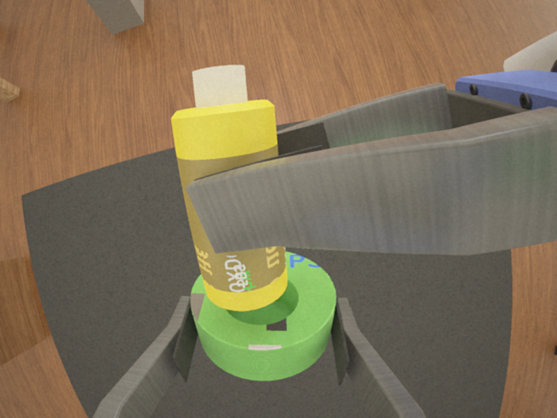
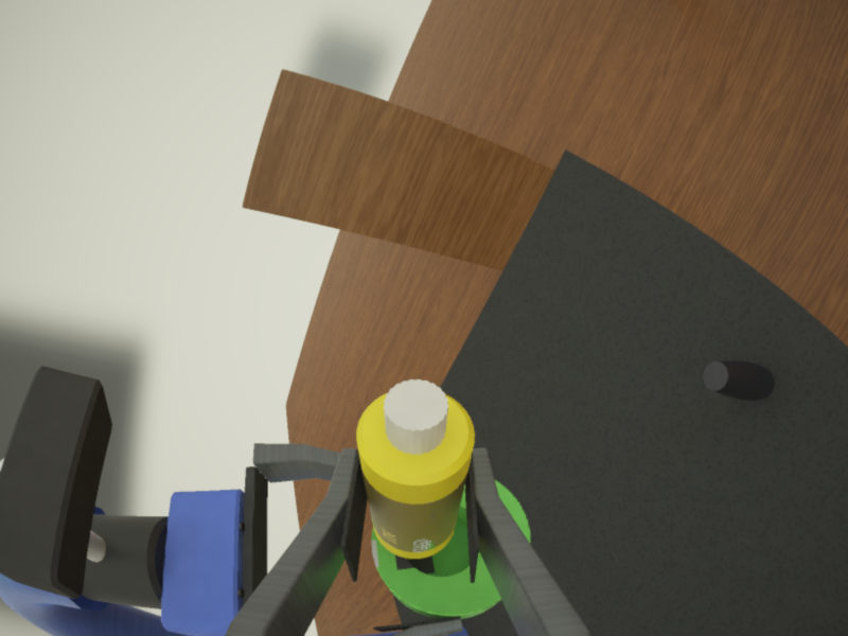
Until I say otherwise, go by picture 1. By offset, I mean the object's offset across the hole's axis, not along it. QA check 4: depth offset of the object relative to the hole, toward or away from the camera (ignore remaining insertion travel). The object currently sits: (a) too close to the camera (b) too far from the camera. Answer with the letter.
a
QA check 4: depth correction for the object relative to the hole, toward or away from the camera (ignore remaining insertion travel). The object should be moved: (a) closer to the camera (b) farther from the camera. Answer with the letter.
b
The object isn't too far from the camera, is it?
No, it isn't.
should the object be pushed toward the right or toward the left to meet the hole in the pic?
toward the right
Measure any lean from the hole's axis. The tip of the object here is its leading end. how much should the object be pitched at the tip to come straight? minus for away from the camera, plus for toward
-4°
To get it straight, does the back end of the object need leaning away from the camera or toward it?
Toward the camera
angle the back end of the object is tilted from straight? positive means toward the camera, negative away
-4°
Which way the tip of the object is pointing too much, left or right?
It points too much to the right.
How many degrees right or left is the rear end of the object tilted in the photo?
4° left.
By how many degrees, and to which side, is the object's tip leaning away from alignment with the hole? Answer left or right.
4 degrees, right
